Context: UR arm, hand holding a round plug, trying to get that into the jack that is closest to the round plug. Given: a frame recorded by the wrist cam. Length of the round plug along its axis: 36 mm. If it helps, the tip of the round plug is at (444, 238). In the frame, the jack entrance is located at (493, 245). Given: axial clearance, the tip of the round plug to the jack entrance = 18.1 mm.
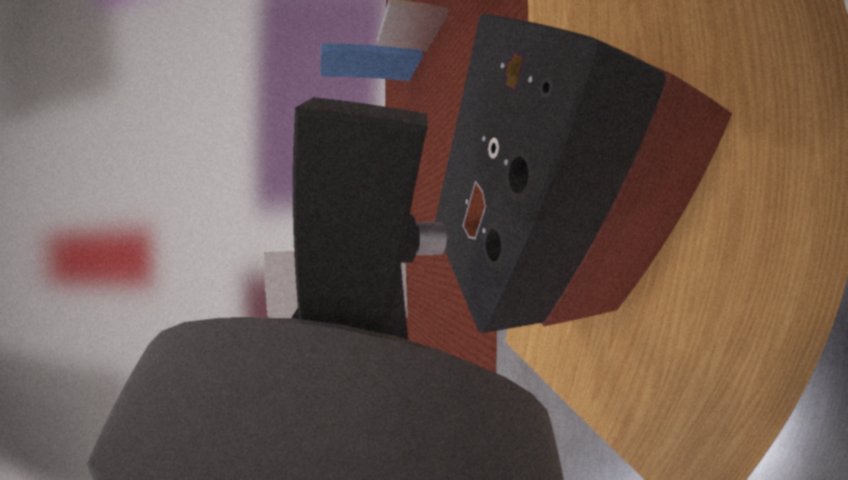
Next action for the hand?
Tilt the round plug's back end 3° away from the viewer, pivoting on its tip. Shift the round plug 3 mm toward the bottom of the picture and 6 mm toward the viewer. Then slide it straight in.
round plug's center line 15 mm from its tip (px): (407, 238)
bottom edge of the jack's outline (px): (493, 261)
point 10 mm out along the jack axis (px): (470, 246)
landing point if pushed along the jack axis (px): (486, 237)
